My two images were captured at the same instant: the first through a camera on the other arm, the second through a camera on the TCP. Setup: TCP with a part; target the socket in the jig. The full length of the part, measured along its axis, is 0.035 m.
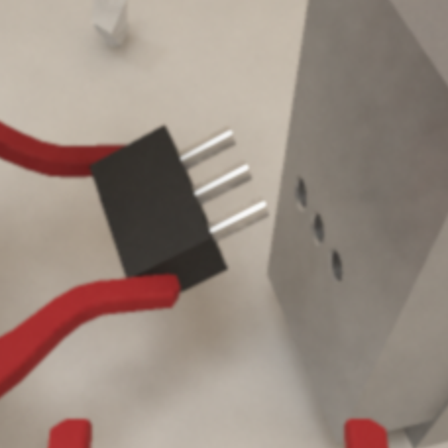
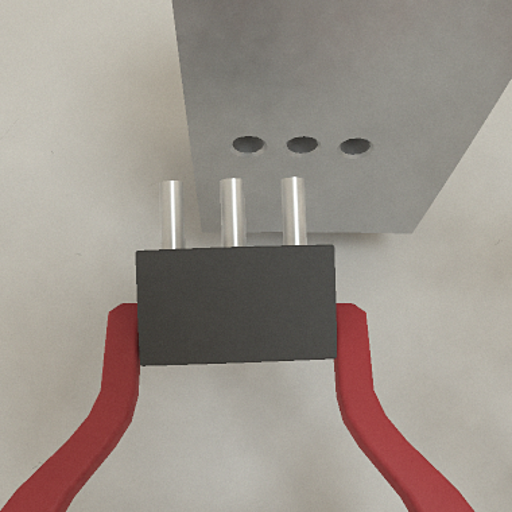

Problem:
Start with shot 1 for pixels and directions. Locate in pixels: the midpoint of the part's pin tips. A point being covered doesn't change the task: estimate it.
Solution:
(248, 169)

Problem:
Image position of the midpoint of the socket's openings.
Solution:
(317, 229)

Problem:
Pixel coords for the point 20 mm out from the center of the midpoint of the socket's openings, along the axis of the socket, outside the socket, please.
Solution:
(237, 245)

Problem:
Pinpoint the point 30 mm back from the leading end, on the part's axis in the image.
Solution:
(136, 227)

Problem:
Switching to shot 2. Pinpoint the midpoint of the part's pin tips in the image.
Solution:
(232, 180)

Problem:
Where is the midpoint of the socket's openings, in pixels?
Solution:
(302, 147)

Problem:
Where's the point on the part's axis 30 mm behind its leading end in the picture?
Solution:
(237, 332)

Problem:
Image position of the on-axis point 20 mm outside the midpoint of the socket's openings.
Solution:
(308, 227)

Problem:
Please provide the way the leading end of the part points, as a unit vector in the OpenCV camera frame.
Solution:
[-0.03, -1.00, -0.08]

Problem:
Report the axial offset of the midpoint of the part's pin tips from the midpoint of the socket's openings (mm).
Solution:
13.1 mm

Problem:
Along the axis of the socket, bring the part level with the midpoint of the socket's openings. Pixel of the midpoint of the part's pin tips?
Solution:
(231, 128)

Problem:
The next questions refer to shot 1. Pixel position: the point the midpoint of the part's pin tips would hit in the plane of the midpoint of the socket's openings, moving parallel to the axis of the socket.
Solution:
(299, 159)

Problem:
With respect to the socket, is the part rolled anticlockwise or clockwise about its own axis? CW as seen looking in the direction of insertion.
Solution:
clockwise

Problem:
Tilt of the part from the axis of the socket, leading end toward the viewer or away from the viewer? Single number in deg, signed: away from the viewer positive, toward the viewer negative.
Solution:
-14

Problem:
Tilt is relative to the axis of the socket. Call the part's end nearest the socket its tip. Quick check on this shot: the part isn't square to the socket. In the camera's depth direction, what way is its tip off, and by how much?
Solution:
Toward the camera, 14°

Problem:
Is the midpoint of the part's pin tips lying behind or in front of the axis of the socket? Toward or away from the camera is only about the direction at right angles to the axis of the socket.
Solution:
behind

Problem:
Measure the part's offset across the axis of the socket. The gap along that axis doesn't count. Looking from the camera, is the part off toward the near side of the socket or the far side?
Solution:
Far side

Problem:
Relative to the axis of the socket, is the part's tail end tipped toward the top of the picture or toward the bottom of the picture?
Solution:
down

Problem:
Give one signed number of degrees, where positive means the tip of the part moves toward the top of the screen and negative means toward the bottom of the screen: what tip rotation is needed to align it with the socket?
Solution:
-15

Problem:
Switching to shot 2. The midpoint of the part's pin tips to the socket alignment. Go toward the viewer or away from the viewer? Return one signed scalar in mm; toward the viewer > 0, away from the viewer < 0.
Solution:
-8.3
